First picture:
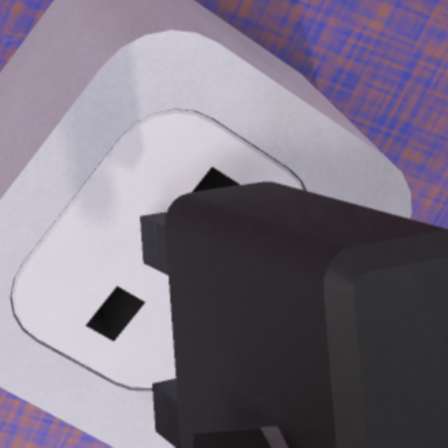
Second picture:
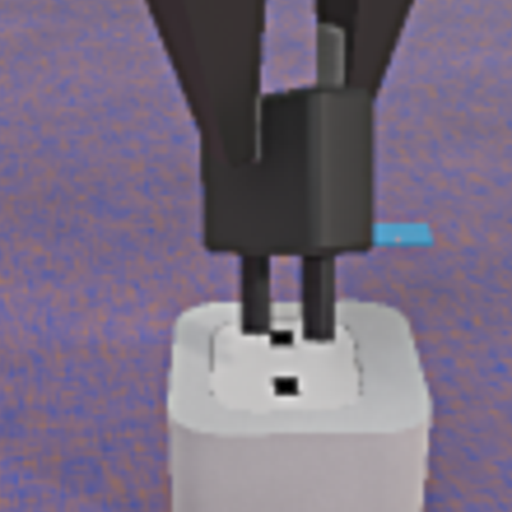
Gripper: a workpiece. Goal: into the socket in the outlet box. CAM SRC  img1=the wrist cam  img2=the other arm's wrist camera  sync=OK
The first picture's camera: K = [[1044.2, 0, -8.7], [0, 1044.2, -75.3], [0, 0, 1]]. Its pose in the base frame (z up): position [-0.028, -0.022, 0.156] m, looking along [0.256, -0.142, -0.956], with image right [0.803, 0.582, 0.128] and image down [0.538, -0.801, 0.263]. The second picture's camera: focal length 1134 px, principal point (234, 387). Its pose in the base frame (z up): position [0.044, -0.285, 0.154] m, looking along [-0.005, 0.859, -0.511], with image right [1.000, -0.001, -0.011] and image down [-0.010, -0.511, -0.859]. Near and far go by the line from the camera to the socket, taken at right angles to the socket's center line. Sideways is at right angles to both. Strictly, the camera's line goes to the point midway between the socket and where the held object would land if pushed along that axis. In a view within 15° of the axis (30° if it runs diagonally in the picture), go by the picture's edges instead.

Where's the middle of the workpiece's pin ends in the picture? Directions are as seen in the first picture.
(158, 319)
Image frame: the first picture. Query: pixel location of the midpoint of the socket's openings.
(162, 255)
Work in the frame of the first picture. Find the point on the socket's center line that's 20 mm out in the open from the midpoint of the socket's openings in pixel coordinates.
(208, 347)
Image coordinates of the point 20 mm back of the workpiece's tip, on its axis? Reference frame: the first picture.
(242, 368)
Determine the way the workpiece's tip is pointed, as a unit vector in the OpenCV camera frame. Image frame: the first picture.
[-0.33, 0.07, 0.94]
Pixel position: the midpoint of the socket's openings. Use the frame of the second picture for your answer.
(284, 361)
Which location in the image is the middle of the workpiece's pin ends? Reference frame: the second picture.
(286, 338)
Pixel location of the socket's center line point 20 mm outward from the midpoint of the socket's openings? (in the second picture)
(285, 279)
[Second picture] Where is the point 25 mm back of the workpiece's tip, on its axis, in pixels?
(284, 220)
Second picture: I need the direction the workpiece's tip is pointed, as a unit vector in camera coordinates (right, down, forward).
[0.02, 0.99, 0.14]
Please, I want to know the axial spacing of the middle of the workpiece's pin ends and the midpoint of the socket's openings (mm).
8.4 mm
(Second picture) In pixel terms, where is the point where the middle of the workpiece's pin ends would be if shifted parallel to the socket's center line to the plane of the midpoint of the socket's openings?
(285, 372)
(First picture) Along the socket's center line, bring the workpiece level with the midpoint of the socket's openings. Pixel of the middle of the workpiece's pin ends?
(142, 282)
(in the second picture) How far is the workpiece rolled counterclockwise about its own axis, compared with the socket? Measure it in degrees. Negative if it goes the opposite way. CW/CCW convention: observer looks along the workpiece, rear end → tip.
35
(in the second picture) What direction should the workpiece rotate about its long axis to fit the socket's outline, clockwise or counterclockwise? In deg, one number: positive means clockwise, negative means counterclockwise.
35
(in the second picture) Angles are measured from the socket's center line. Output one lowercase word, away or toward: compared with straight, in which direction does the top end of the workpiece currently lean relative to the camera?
away
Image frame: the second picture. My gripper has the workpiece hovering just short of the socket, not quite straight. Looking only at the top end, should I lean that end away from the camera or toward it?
Toward the camera.
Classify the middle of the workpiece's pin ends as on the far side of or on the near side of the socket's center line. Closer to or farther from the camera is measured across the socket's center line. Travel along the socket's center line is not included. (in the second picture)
near side
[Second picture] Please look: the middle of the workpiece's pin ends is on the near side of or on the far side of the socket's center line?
near side
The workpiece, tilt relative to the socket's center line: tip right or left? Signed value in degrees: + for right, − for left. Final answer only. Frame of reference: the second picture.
2
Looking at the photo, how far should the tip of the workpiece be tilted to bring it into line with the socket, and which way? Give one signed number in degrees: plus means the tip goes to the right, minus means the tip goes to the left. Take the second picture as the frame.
-2°
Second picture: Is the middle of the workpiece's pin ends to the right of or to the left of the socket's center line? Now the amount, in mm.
right, 0.4 mm
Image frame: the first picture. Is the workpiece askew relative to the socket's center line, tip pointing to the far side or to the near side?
far side
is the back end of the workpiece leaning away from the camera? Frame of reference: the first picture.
no
